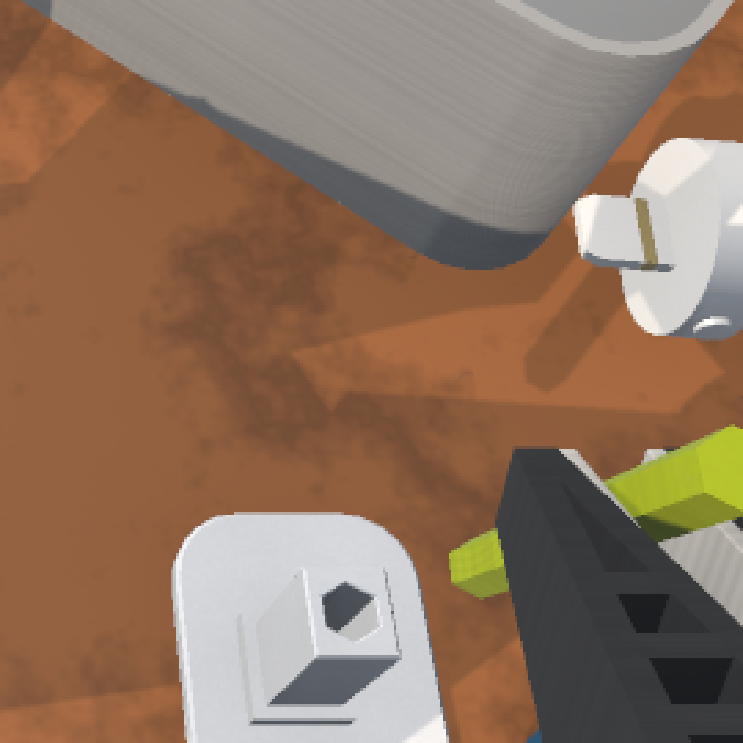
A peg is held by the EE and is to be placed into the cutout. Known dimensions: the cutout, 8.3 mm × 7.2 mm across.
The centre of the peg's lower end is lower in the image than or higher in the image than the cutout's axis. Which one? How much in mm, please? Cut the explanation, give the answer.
Higher, 1.4 mm
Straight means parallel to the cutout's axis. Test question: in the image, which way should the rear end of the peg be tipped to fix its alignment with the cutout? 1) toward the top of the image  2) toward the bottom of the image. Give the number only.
1
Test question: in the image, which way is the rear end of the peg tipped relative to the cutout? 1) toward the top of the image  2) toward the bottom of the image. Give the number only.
2
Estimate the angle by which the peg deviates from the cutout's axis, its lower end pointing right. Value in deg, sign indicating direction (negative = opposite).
3
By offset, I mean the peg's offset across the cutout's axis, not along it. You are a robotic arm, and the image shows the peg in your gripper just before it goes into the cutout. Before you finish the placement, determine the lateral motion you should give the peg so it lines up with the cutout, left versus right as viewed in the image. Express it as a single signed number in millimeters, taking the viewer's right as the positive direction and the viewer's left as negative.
-12.0 mm
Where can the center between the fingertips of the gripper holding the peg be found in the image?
(598, 485)
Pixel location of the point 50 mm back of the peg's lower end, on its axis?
(675, 493)
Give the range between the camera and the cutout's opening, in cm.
19.7 cm
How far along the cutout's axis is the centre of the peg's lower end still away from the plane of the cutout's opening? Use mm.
14.2 mm
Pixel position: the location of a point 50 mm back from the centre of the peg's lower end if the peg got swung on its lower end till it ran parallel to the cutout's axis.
(677, 399)
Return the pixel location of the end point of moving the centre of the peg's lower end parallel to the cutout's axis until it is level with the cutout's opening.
(437, 601)
